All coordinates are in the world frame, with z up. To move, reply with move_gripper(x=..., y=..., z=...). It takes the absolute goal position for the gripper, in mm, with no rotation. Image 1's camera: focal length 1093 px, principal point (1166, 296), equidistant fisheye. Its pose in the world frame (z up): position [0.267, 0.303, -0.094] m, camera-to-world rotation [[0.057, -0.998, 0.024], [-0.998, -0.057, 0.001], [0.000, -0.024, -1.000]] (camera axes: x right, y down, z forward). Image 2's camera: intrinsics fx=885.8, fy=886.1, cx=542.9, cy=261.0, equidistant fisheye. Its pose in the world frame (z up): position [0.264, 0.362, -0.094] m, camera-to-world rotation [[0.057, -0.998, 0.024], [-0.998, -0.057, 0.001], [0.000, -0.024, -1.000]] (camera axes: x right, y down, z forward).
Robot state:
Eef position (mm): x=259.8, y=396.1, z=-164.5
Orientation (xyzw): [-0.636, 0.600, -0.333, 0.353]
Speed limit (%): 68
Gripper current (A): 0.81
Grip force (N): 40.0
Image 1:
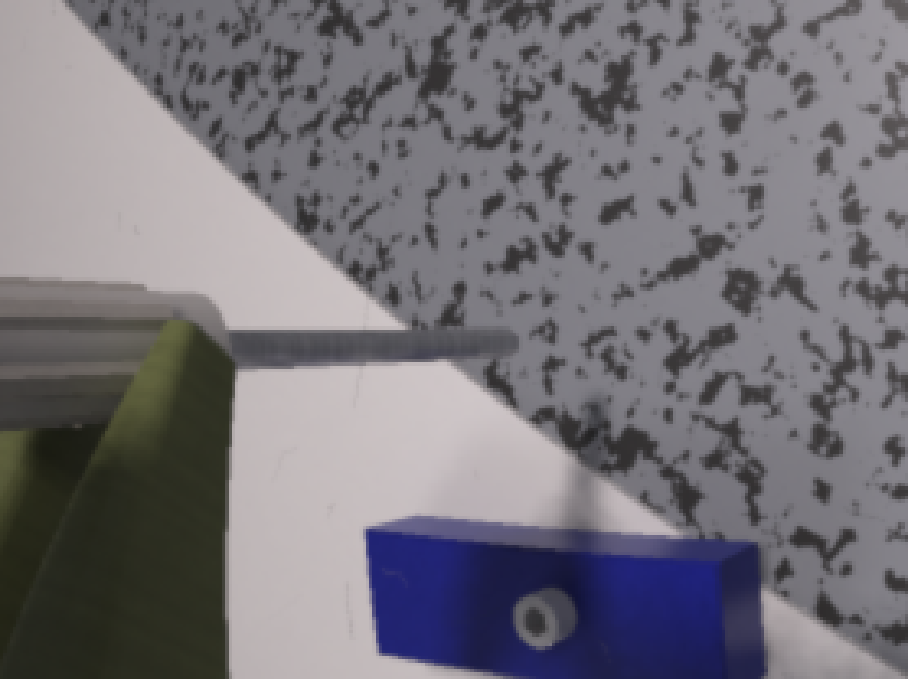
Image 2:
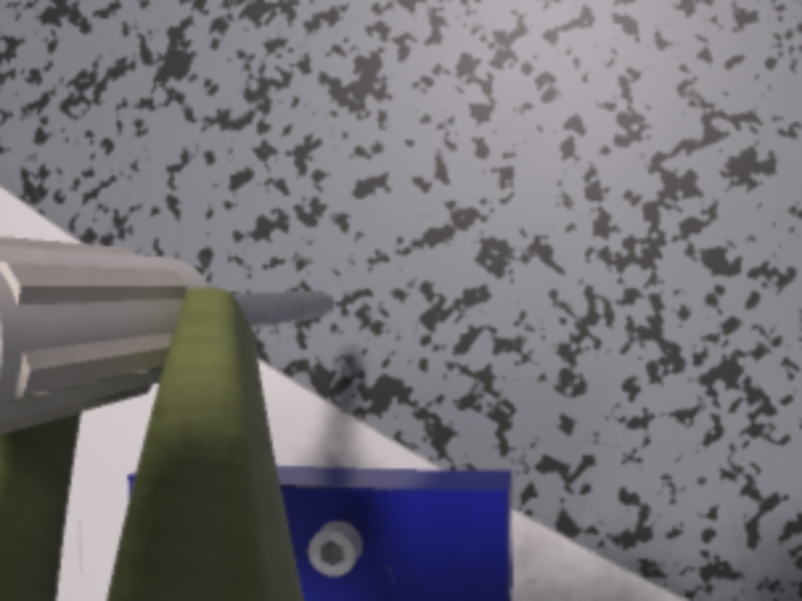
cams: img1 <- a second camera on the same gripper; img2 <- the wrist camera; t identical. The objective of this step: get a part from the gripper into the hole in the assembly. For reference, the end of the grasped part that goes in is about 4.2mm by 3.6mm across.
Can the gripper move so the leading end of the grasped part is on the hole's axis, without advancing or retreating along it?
move_gripper(x=218.1, y=394.1, z=-164.5)
